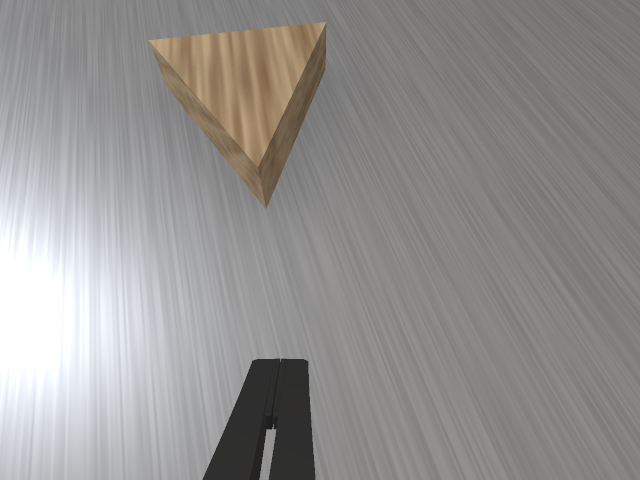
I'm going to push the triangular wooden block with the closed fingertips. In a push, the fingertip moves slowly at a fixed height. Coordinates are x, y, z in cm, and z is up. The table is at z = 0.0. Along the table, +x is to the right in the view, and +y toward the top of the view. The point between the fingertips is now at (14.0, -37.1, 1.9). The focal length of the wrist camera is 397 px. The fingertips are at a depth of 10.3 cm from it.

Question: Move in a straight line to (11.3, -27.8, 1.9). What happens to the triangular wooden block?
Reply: It slides, and turns counterclockwise by about 10° (seen from above).
